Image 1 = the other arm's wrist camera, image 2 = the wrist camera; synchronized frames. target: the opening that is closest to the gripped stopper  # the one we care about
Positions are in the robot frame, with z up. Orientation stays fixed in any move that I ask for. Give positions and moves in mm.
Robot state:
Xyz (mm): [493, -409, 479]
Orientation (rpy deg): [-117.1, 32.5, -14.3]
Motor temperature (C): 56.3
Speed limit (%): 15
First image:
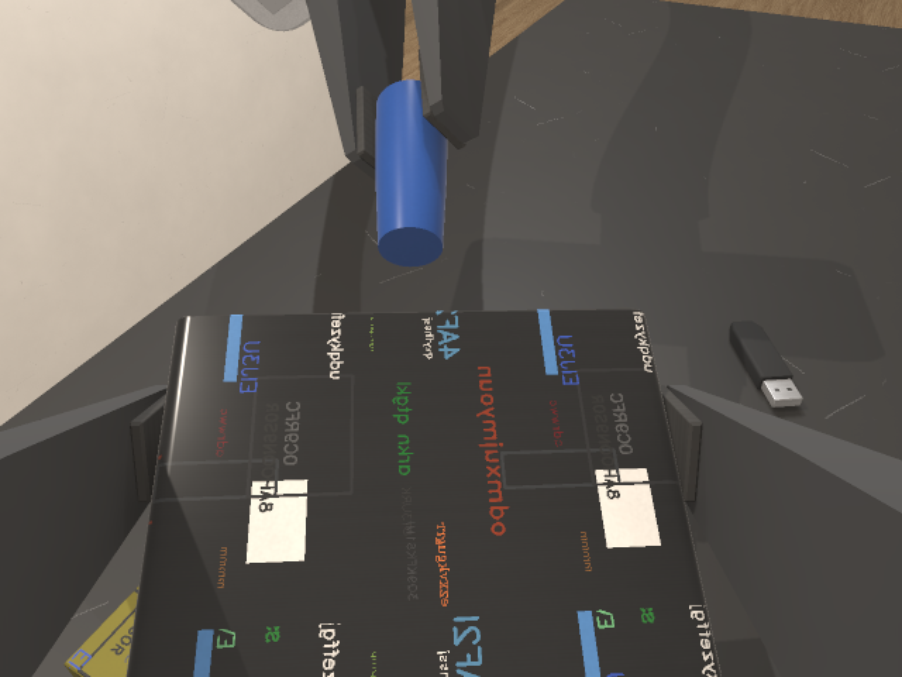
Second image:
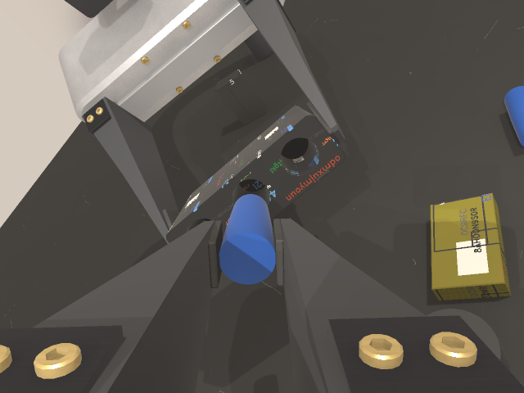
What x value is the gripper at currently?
493
